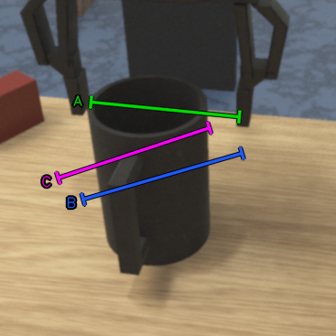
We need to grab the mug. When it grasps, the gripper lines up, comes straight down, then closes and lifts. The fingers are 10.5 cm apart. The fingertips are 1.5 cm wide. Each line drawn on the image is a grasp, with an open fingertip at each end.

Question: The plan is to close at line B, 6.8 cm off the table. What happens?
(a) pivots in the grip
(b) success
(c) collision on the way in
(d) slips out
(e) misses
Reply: b
